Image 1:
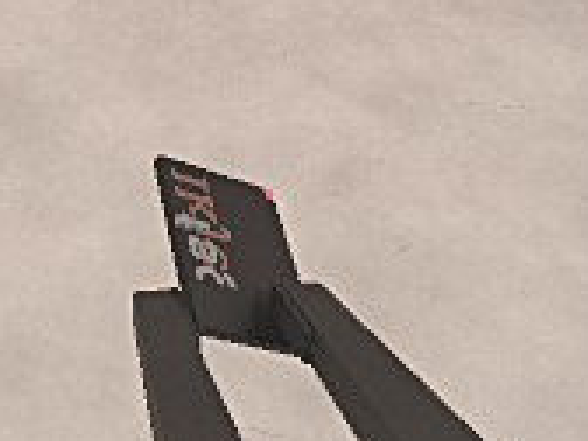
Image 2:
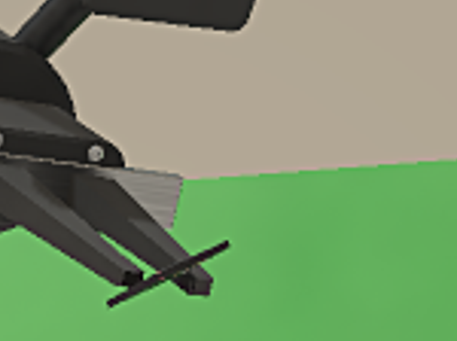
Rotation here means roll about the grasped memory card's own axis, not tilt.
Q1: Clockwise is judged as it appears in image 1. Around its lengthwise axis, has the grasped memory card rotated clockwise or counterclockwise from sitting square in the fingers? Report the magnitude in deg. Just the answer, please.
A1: Clockwise, 29 deg

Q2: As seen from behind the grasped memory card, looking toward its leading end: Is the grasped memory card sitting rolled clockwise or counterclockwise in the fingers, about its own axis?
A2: Clockwise

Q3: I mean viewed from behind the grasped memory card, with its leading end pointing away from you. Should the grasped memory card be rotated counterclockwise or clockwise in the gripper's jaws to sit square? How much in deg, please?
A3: Counterclockwise, 29 deg
